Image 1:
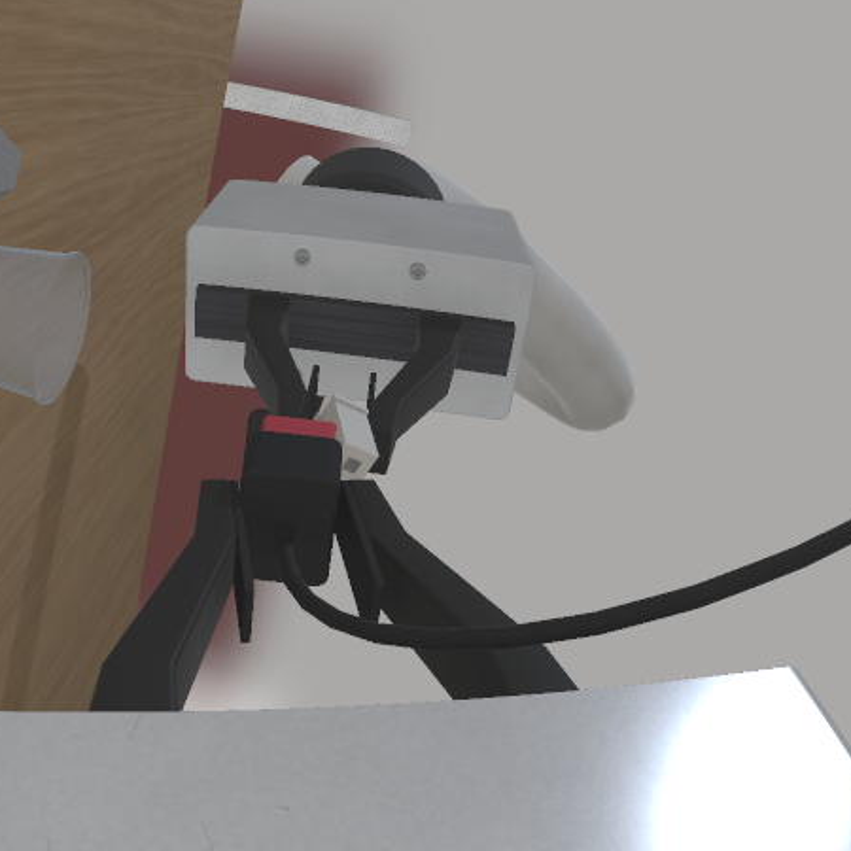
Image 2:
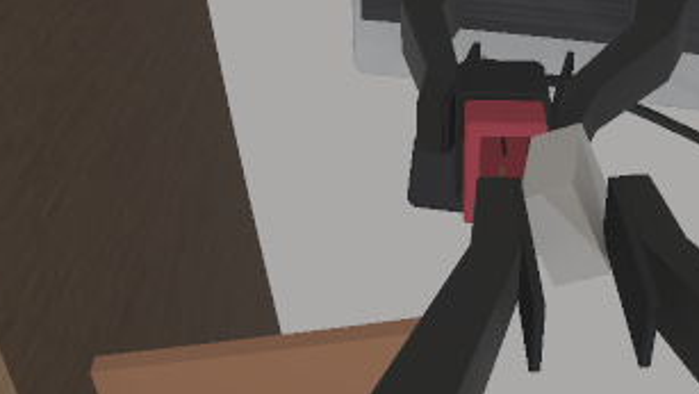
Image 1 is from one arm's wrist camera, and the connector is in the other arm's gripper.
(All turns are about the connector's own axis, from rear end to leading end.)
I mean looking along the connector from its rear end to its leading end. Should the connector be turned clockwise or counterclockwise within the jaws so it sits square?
Clockwise
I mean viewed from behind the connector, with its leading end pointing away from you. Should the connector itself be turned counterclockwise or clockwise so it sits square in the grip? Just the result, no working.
Clockwise
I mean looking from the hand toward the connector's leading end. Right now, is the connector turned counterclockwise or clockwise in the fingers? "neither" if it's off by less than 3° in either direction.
Counterclockwise
